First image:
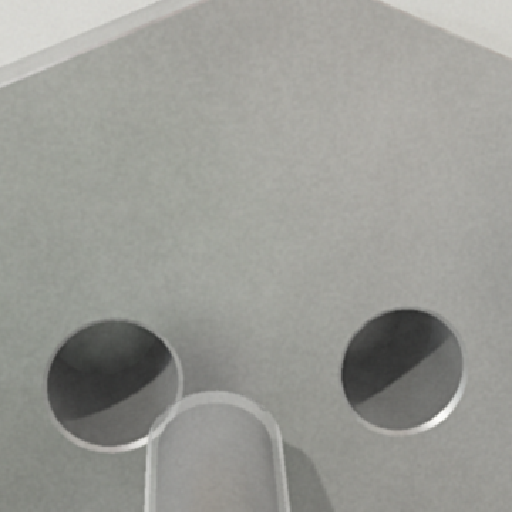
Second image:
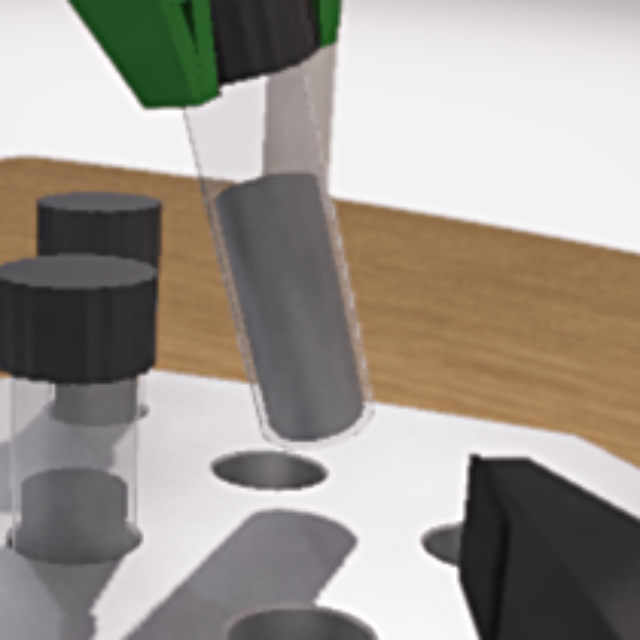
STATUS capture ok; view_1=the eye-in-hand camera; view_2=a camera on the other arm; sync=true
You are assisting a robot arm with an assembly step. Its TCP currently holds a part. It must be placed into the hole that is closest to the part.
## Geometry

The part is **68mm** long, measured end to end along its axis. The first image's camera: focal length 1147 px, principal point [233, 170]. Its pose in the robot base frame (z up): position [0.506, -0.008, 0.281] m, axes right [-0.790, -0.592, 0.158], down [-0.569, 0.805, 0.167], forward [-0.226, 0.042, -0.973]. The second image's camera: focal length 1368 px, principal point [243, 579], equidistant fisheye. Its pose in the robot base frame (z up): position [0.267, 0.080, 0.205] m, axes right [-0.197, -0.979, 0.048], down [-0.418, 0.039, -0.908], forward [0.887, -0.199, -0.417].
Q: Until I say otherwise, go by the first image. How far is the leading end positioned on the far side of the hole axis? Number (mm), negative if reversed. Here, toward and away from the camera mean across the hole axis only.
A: +7

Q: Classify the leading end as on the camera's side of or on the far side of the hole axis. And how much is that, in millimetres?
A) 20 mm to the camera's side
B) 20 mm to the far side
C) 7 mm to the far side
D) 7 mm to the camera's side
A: C

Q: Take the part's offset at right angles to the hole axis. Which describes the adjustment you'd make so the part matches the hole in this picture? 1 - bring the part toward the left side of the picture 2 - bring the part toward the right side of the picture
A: 1

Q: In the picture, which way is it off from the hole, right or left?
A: right

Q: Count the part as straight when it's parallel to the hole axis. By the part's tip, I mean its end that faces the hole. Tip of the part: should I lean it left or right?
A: Left.

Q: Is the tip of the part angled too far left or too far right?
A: Too far right

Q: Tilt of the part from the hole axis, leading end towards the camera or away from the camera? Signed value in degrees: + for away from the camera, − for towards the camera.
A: -14

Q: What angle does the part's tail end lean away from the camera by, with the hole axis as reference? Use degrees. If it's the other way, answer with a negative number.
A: +14
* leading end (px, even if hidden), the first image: [214, 440]
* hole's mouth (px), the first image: [113, 386]
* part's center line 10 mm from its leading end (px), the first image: [216, 493]
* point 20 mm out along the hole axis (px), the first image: [122, 444]
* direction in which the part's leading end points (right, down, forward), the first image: [-0.04, -0.43, 0.90]
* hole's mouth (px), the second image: [269, 469]
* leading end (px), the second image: [318, 425]
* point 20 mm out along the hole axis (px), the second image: [276, 348]
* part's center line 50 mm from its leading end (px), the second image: [245, 103]
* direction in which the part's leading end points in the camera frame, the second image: [0.22, 0.83, 0.52]
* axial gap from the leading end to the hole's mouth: 11 mm
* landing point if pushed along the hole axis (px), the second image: [313, 496]
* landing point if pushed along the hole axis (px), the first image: [202, 408]
